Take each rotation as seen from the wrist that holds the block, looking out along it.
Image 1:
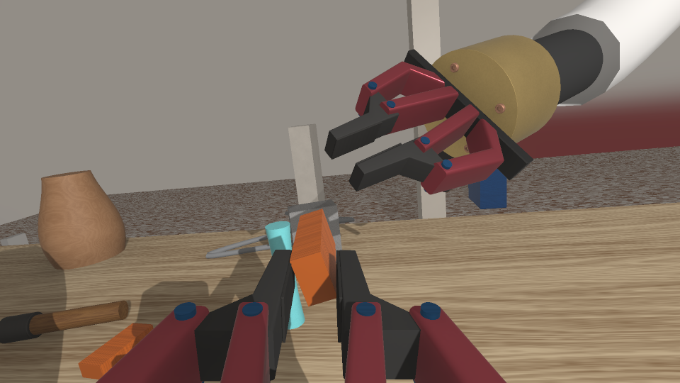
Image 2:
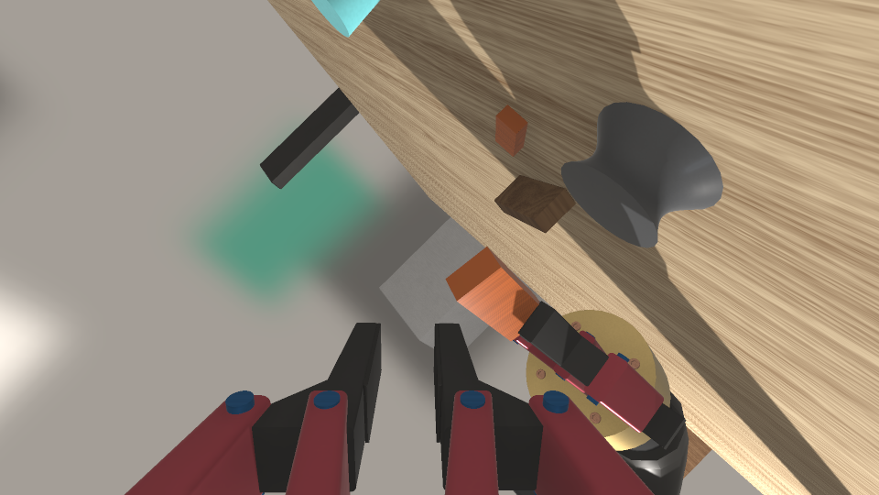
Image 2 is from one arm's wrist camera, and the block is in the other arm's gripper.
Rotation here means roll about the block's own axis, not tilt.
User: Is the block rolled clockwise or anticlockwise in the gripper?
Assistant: Anticlockwise
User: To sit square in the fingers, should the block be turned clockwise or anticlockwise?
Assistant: Clockwise
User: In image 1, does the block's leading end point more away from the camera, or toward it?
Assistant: Away
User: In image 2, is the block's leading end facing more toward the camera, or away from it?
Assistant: Toward
